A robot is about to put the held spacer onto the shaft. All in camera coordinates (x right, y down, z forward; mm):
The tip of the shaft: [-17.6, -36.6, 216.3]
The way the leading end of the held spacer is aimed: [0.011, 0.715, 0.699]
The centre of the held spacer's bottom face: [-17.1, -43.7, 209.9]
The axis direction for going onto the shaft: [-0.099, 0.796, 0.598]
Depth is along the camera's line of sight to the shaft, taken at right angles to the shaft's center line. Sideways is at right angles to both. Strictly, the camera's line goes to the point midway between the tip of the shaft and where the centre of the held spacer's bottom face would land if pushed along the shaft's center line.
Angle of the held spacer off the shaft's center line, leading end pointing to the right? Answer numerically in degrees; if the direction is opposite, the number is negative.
7

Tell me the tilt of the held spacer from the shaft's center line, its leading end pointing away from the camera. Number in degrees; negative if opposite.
7

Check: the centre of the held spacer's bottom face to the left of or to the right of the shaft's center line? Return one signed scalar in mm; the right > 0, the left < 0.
-1

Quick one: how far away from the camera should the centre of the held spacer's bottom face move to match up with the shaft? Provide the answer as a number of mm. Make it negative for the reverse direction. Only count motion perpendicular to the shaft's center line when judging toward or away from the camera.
1
